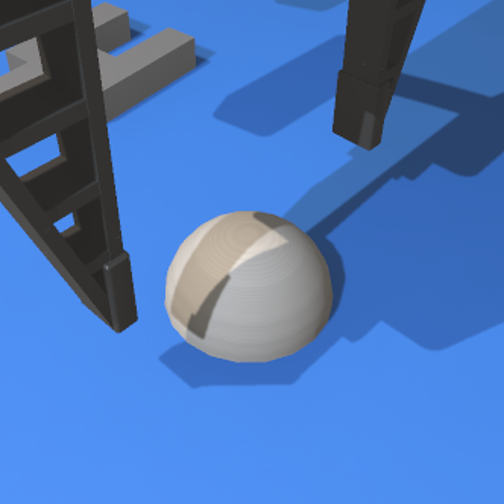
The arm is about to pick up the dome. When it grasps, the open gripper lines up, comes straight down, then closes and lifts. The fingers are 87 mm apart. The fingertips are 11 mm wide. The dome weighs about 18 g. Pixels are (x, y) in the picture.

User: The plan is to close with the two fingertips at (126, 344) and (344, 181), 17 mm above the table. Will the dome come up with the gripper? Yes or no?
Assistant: No
